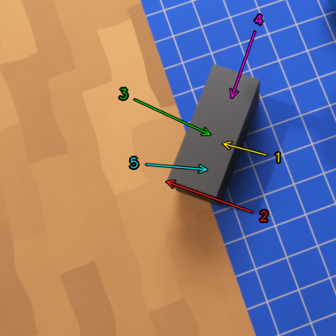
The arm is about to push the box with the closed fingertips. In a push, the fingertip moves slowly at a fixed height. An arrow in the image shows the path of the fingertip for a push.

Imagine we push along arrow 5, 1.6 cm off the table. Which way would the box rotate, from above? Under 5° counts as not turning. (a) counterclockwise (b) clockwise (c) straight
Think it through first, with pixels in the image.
The push goes from (146, 164) to (206, 169).
In the image, it goes mostly right.
The center of mass is at (216, 137).
The push's line passes below the center of mass.
Pushing right, below the center of mass, turns it counterclockwise.
Answer: a
